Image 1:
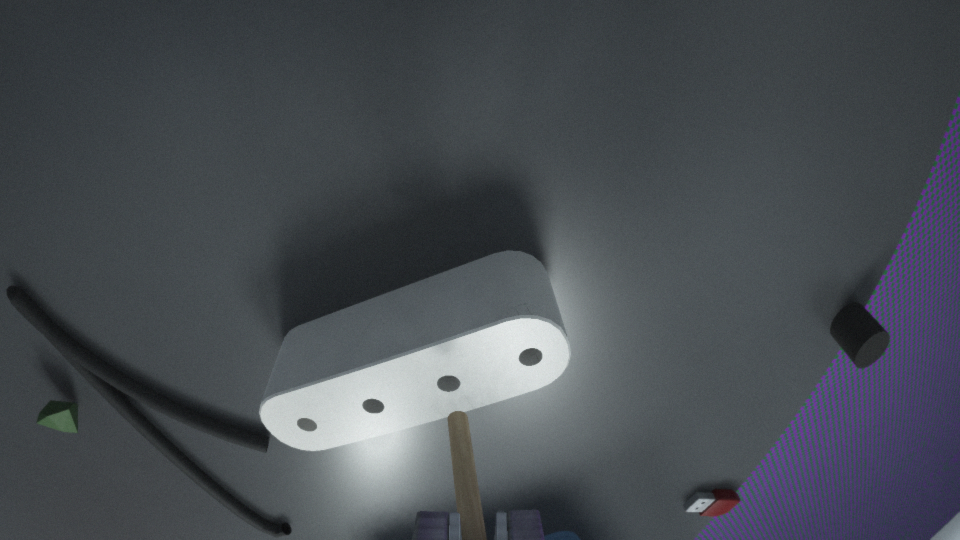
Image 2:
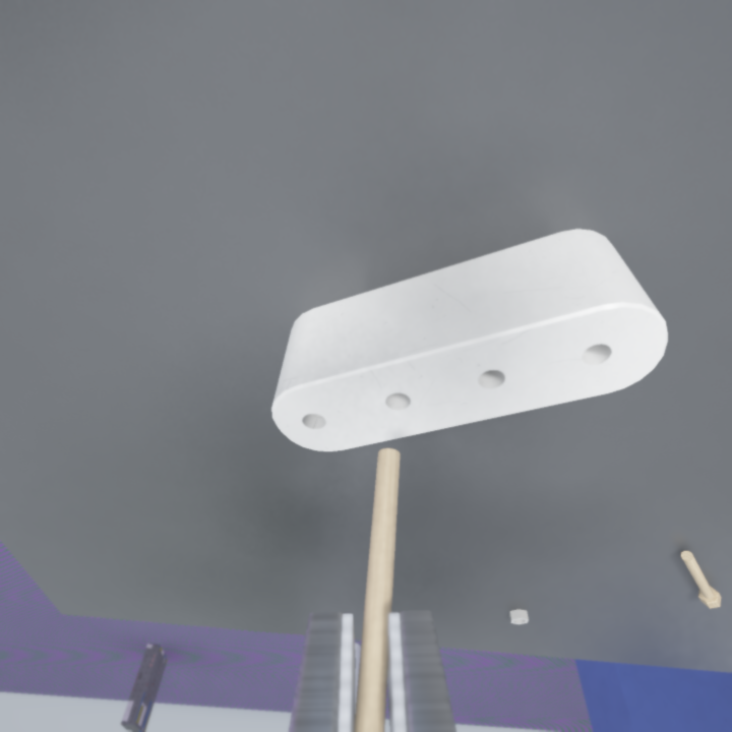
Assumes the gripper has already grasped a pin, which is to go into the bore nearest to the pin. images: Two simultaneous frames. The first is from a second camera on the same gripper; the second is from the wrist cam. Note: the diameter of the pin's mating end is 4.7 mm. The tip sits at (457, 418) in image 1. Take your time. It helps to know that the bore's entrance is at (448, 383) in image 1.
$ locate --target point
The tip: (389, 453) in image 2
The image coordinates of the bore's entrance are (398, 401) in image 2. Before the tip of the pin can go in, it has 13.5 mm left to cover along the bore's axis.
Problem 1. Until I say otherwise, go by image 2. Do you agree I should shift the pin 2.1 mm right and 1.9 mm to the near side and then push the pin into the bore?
Not yet. Tilt the pin's tail end 3.6° right and 7.5° to the near side, pivoting on its tip. Then make that move, and push it straight in.
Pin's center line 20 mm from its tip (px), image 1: (465, 483)
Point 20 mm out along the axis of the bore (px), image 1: (449, 446)
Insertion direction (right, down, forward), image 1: [-0.06, -0.53, 0.84]
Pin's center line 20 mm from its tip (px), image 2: (382, 548)
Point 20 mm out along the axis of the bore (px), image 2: (399, 474)
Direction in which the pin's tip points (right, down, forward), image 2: [0.09, -0.78, 0.62]
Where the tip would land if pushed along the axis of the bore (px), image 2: (389, 407)
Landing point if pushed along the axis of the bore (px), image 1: (456, 377)

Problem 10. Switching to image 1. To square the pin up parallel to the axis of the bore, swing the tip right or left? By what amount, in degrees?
3.2° right

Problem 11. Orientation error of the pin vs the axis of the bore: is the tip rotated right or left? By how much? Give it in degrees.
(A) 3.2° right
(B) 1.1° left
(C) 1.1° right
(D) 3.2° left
D
